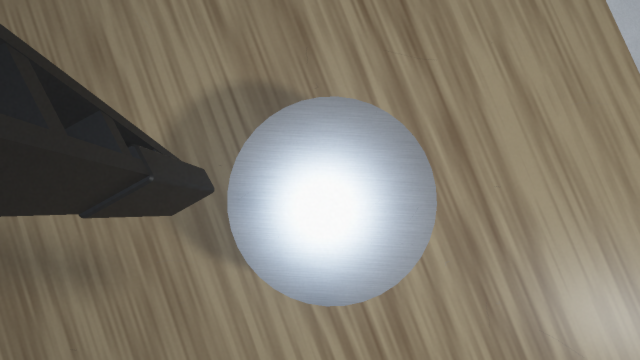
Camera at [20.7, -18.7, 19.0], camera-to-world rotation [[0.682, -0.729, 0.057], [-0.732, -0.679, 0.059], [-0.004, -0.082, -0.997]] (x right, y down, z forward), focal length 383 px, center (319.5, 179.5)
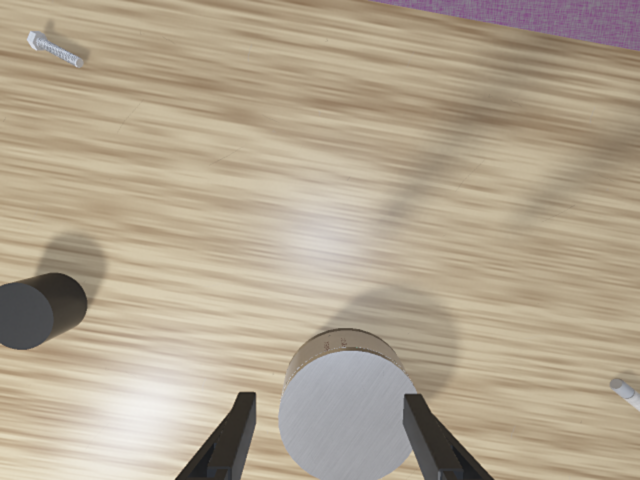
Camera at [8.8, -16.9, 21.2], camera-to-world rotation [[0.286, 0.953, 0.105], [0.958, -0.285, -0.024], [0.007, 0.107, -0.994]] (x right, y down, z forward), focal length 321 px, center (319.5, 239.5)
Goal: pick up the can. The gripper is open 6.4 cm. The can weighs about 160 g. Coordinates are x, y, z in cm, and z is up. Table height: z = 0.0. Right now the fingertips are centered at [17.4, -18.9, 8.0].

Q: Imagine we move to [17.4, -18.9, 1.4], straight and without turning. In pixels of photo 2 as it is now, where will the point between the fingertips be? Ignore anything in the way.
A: [326, 343]

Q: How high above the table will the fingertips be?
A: 1.4 cm

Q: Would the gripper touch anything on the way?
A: Yes.
